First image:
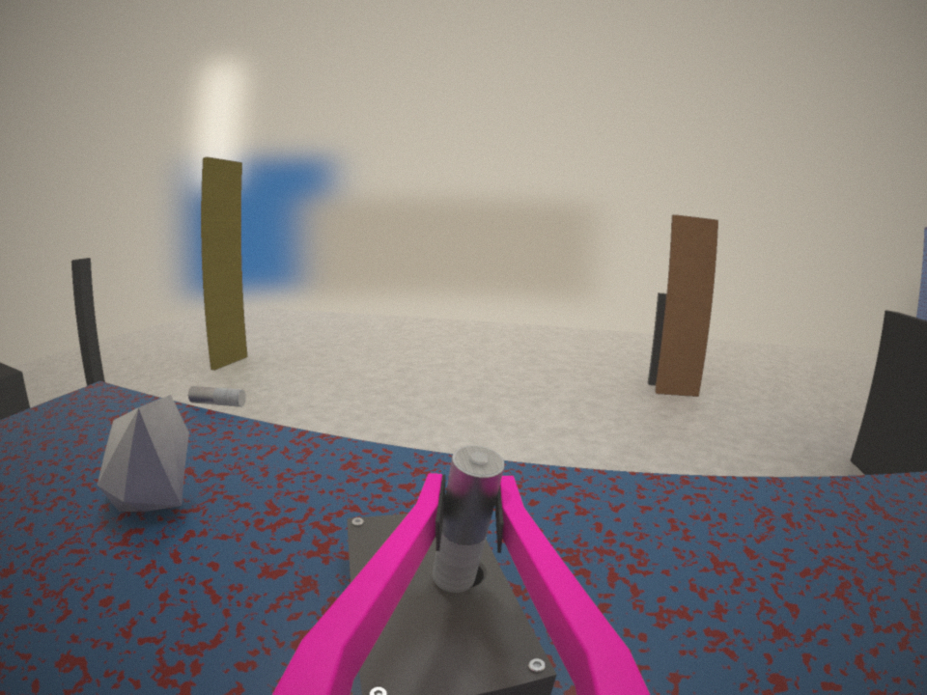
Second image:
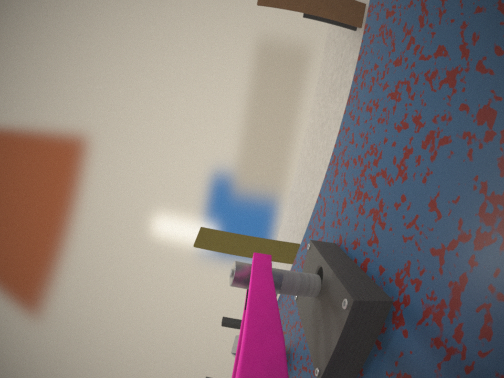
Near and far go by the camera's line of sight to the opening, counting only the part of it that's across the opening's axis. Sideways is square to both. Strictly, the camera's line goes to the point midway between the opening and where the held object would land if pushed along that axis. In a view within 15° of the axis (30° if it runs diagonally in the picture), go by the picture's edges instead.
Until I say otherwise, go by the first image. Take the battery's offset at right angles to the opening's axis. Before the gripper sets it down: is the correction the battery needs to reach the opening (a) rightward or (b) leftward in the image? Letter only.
a

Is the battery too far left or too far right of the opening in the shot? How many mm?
Left, 4.0 mm

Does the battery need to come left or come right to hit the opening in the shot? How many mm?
Right, 4.0 mm

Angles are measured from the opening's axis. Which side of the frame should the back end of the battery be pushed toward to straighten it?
Left

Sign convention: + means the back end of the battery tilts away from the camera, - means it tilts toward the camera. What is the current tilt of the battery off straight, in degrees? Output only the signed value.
-8

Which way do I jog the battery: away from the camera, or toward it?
away

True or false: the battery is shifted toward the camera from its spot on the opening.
True

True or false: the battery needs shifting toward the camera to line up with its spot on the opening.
False
